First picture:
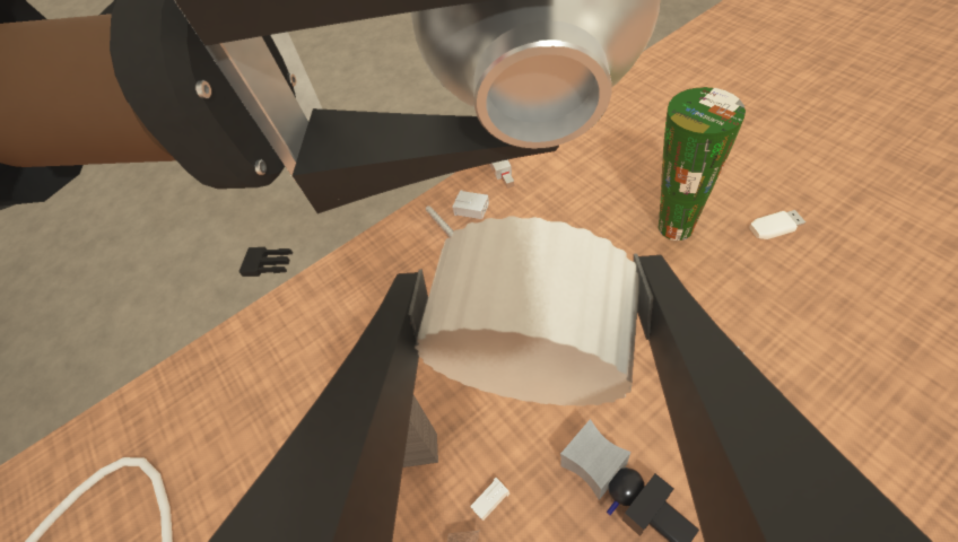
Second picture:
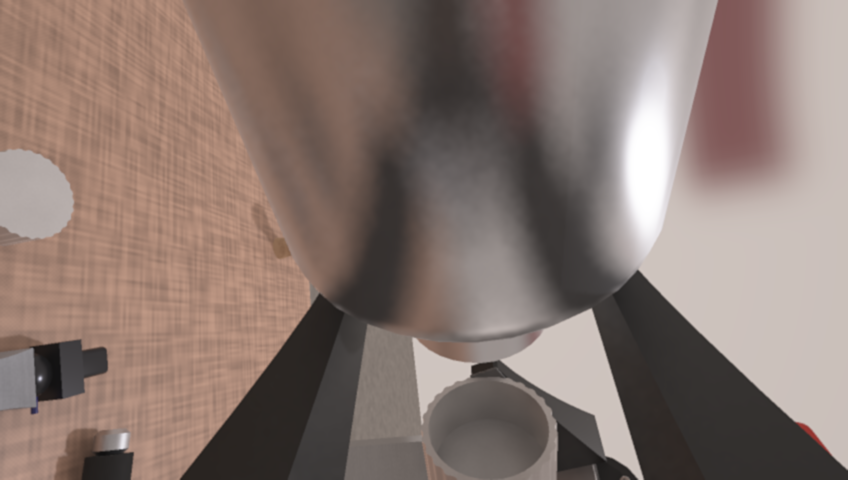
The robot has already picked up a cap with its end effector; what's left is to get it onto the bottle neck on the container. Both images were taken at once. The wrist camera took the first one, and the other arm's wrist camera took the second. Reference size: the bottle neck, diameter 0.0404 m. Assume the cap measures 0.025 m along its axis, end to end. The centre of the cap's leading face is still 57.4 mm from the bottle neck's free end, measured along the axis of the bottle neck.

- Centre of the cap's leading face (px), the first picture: (537, 273)
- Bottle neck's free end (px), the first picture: (542, 102)
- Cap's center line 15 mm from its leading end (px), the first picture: (527, 330)
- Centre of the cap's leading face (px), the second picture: (487, 424)
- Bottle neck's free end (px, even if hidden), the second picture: (476, 303)
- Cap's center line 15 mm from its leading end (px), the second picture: (489, 453)
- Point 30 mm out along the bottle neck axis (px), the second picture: (482, 365)
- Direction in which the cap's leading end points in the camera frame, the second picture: [-0.11, -0.89, -0.45]
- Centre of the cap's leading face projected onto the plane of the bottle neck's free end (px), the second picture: (477, 318)
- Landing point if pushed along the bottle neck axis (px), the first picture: (524, 104)

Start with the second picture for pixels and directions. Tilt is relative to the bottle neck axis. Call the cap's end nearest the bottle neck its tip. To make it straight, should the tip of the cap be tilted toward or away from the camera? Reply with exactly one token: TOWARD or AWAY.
TOWARD

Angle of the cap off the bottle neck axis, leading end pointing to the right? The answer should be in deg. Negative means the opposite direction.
1

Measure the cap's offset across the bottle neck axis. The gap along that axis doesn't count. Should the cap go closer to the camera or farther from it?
Farther

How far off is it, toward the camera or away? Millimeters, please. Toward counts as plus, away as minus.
+5.3 mm
